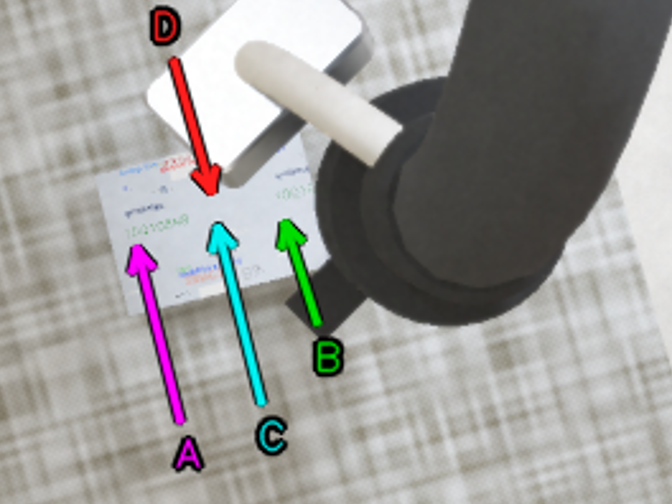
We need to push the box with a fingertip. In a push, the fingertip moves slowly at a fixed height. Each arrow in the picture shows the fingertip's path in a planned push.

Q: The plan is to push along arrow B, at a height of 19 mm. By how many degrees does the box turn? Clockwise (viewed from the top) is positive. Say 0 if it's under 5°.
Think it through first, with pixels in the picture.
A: The push goes from (317, 322) to (285, 224).
In the picture, it goes mostly up.
The center of mass is at (215, 221).
The push's line passes right of the center of mass.
Pushing up, right of the center of mass, turns it counterclockwise.
Answer: -28
